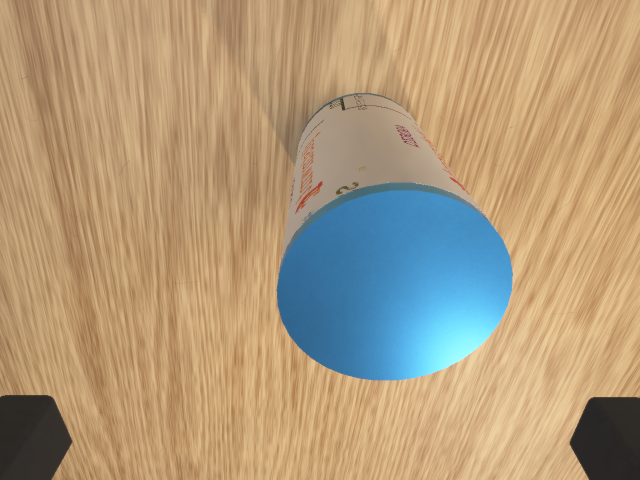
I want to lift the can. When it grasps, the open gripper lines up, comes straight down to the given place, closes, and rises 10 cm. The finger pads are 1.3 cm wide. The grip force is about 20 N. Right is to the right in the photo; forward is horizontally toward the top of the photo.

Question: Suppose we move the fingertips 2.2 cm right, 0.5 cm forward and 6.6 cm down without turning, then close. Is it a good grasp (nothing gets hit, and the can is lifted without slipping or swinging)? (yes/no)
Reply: yes

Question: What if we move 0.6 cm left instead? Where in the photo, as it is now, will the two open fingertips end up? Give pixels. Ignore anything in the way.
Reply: (36, 419) and (547, 421)

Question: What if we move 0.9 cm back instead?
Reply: (77, 447) and (564, 449)
